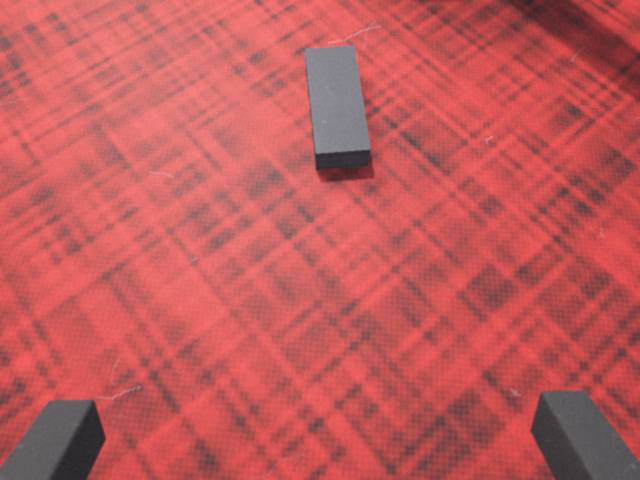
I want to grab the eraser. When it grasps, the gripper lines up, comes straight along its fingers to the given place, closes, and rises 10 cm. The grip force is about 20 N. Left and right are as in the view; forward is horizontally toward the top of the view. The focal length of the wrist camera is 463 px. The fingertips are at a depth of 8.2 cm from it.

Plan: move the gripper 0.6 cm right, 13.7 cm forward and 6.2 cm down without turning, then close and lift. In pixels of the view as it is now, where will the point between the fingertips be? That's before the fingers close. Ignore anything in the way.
(334, 73)

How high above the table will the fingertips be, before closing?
1.0 cm

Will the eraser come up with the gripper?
Yes

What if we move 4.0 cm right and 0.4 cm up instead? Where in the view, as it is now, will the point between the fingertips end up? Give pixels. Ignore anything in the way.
(552, 415)

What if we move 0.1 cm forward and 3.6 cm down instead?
(318, 419)

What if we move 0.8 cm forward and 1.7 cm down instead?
(318, 382)
